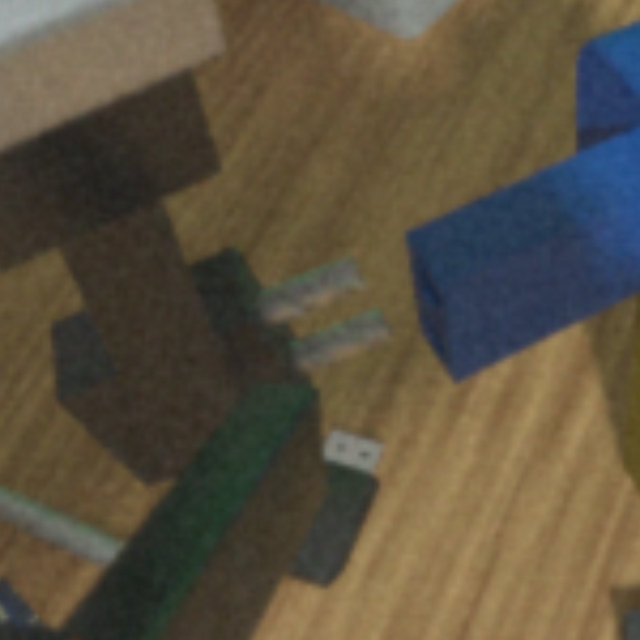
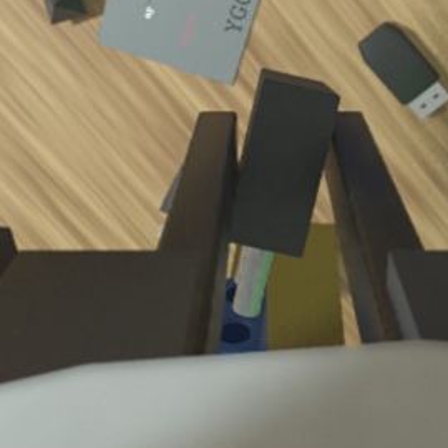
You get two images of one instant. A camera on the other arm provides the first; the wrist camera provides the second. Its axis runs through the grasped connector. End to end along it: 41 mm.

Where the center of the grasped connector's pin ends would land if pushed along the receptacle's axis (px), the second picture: (246, 327)
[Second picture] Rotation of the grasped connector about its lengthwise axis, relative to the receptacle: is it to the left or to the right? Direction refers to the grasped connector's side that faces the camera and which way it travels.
Right
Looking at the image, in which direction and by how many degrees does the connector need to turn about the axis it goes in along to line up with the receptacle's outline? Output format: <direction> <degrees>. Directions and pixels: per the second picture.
clockwise 3
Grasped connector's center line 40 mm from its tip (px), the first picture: (105, 406)
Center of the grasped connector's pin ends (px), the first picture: (372, 298)
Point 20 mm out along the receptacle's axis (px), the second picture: (235, 217)
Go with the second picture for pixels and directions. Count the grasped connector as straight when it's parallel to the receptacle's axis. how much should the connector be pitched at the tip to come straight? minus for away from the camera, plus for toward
-10°
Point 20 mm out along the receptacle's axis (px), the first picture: (296, 375)
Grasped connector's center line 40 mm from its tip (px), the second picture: (295, 86)
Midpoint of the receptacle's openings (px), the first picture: (429, 311)
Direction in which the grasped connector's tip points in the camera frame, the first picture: [0.93, -0.37, 0.05]
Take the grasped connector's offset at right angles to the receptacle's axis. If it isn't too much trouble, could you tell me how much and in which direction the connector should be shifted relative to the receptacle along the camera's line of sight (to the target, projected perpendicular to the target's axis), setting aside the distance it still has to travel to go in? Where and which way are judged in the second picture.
5.4 mm away from the camera
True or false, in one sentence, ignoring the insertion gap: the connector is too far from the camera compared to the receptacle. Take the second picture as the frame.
False, it is not too far from the camera.
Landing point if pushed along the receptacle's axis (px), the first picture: (418, 276)
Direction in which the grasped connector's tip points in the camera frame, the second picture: [-0.23, 0.97, 0.06]
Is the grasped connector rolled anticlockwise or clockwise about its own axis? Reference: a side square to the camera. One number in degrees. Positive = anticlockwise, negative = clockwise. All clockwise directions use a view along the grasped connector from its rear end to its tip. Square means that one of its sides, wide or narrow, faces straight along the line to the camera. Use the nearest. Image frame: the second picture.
5
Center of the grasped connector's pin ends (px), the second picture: (246, 295)
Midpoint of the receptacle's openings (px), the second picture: (237, 310)
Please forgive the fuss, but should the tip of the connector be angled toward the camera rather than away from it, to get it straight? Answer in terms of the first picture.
No
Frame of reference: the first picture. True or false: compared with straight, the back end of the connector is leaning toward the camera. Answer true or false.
false
